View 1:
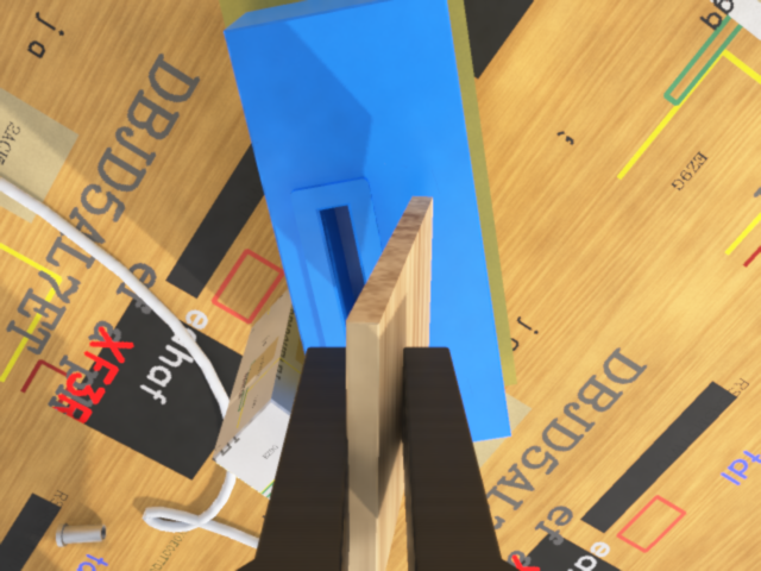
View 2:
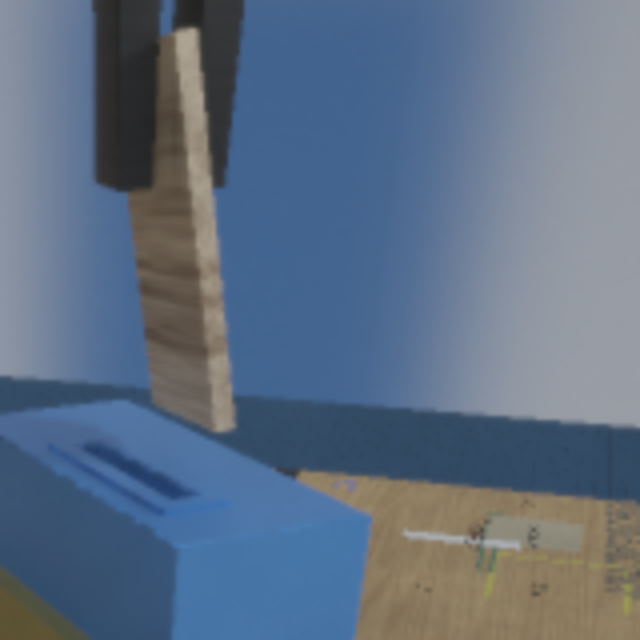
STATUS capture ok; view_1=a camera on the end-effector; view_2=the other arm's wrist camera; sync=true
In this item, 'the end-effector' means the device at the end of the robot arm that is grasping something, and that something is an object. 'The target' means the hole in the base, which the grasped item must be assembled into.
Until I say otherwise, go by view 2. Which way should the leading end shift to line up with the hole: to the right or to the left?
Left
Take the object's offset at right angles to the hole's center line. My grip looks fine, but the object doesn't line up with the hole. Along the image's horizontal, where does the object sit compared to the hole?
To the right of it.
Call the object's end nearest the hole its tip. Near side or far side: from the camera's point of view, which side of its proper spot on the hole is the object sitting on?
Far side
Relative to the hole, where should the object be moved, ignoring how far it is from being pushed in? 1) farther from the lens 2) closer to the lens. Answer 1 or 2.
2
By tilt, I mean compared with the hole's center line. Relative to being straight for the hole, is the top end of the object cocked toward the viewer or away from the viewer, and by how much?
Away from the viewer, 2°
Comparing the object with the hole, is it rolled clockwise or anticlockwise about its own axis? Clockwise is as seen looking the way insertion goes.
Clockwise
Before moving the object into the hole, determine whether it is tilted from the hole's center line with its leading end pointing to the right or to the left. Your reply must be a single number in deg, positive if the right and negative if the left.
10
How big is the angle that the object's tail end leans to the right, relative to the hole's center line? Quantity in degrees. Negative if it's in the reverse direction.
-10
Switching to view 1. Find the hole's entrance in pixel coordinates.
(353, 300)
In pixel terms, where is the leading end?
(420, 293)
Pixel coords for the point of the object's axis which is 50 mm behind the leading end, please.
(385, 401)
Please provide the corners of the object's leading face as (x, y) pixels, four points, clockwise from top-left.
(412, 195), (433, 196), (427, 385), (408, 384)
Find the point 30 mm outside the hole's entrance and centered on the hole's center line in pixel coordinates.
(349, 369)
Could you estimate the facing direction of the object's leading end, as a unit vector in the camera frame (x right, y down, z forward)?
[0.15, -0.30, 0.94]
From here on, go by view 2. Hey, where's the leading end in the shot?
(191, 416)
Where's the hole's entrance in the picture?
(134, 468)
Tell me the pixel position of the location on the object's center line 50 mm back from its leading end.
(163, 160)
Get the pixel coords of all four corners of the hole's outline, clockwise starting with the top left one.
(77, 445), (101, 441), (199, 494), (172, 498)
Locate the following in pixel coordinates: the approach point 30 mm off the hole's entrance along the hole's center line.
(141, 320)
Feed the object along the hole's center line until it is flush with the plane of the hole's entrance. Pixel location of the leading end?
(188, 456)
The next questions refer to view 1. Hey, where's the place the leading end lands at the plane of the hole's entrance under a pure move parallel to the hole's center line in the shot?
(418, 276)
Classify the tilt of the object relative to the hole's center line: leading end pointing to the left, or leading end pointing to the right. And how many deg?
Right, 9 degrees
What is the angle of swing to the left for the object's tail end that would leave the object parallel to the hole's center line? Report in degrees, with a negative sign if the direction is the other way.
-9
